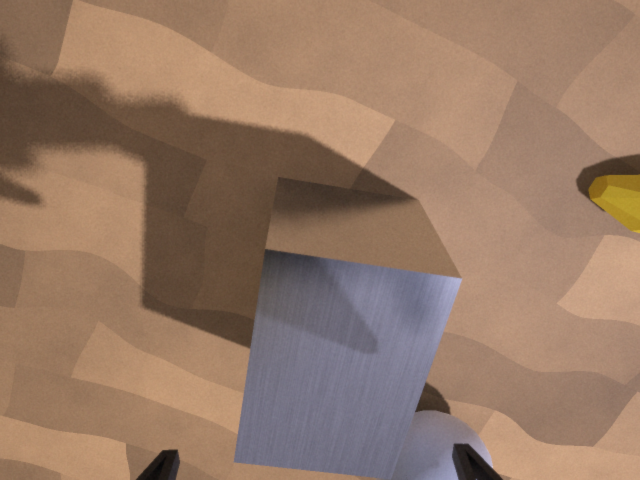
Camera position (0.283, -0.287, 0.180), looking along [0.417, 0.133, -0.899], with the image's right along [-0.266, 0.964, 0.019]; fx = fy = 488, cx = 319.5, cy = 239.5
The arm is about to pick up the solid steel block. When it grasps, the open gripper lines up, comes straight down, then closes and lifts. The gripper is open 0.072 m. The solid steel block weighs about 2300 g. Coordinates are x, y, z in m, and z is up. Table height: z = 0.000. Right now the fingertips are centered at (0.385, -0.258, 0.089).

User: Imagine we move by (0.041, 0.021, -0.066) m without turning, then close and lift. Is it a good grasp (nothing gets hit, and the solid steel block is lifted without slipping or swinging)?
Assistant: No

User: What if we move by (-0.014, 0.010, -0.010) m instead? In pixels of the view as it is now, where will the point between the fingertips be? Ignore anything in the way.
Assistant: (364, 395)

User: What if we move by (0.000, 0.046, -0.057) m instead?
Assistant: (430, 349)
